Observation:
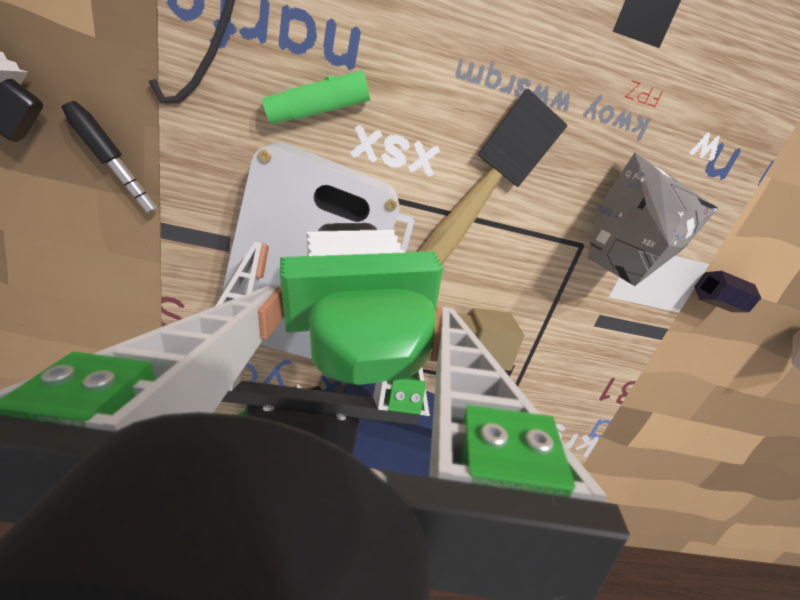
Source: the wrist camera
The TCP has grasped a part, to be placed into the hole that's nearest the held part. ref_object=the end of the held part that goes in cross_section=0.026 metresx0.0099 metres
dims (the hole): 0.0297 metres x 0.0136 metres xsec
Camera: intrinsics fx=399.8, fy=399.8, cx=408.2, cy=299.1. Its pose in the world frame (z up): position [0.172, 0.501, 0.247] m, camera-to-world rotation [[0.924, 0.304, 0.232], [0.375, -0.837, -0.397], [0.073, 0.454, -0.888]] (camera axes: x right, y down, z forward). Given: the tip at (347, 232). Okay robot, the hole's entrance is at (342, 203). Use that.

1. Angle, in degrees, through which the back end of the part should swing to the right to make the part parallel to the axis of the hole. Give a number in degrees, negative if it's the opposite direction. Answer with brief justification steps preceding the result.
Tip at (347, 232)
50 mm back along its center line: (366, 305)
If it were straight, that would be at (337, 281)
The difference has a component of 26.2 px to the right
At about 3.1 px/mm, that's 26.2 / 3.1 = 8.5 mm
Its back end leans asin(8.5 / 50) = 10° that way, so its tip points to the left
Answer: -10
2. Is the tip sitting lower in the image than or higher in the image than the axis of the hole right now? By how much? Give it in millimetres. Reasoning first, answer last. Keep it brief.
Tip at (347, 232), hole at (342, 203)
Gap along the axis ≈ 42.7 mm
Pushed straight in, it lands at (352, 207)
Its miss has a component of 4.4 px toward the bottom of the picture
Scale that way ≈ 1.92 px/mm
Offset = 4.4 / 1.92 = 2.3 mm
Answer: 2.3 mm lower
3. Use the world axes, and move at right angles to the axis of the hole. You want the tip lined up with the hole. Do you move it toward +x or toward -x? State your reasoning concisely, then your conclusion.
Move to the right ≈ -5.3 mm, along [0.93, 0.38, 0.00]
Move toward the bottom of the picture ≈ -2.3 mm, along [0.38, -0.93, 0.00]
x: -5.3 × 0.93 + -2.3 × 0.38 = -5.8 mm
Answer: -x
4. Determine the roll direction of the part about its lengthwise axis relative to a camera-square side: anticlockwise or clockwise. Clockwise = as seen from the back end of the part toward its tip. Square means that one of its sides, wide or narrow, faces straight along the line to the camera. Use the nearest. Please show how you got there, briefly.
Across its tip, its midline runs from (318, 233) to (375, 232)
Square to the camera, that would run from (319, 239) to (375, 226)
So it's rolled about 13° clockwise
Answer: Clockwise
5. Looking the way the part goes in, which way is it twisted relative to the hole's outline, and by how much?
Counterclockwise, 18°
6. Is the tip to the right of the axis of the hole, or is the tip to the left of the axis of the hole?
Right
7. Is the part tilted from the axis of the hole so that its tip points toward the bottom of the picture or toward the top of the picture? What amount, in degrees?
11° up
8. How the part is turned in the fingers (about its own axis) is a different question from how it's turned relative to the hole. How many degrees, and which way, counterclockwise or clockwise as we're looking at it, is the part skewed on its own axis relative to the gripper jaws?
2 degrees clockwise
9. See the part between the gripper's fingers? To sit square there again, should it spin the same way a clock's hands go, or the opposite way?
It should spin the opposite way to a clock's hands, by 2°.
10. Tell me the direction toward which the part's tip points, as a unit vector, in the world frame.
[-0.23, 0.12, -0.97]
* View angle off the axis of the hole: 14°
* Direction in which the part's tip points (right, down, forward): [-0.24, -0.61, 0.76]
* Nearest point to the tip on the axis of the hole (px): (334, 228)
